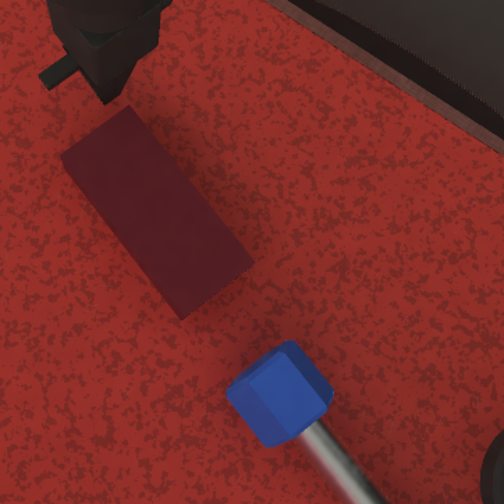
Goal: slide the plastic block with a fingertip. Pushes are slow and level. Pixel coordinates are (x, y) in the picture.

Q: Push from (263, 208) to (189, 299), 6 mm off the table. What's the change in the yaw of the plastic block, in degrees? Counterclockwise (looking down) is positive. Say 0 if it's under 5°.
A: -36
